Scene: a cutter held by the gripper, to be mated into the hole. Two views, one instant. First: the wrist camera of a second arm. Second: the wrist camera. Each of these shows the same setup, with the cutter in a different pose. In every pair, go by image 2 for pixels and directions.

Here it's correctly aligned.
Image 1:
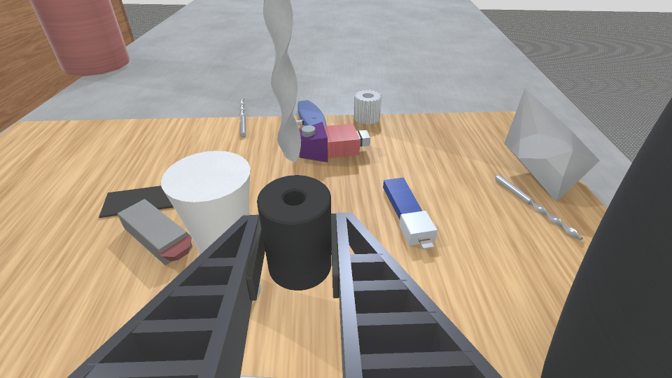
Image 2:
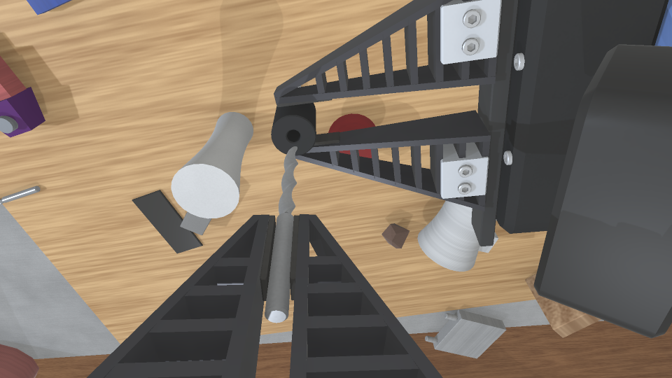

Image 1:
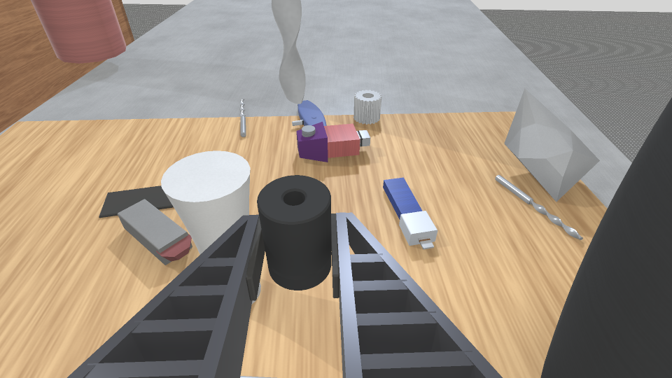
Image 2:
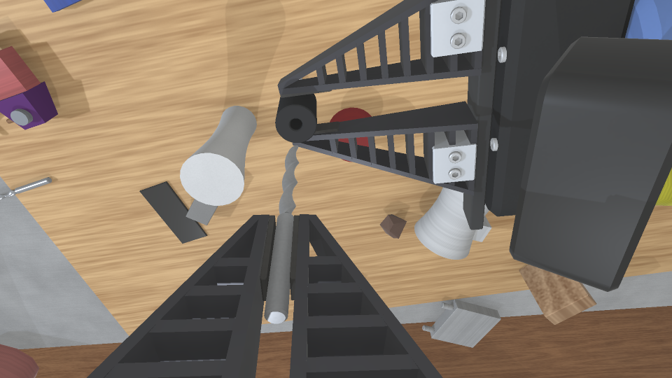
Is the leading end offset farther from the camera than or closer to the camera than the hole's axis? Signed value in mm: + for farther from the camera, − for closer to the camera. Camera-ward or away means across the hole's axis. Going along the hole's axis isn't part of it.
-1.5
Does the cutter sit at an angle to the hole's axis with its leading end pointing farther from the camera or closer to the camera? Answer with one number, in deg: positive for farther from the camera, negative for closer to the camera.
-1
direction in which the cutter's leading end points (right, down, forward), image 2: [-0.04, -0.57, 0.82]

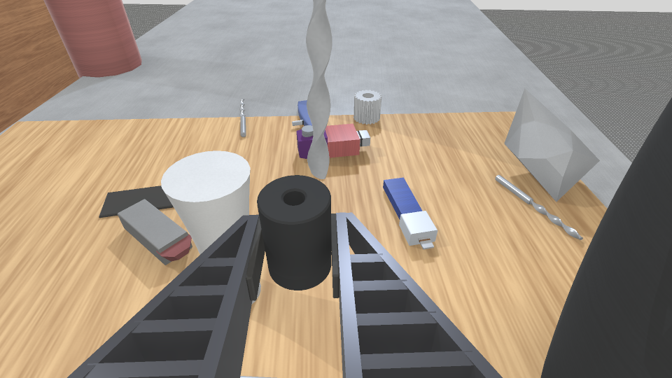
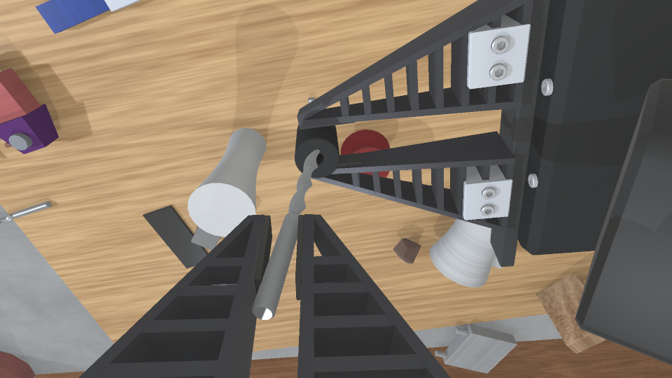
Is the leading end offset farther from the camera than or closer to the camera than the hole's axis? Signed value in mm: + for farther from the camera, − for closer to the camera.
-5.3
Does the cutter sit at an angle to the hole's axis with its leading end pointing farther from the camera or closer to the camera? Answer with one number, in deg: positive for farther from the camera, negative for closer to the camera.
0
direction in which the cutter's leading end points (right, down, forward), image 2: [0.10, -0.53, 0.84]
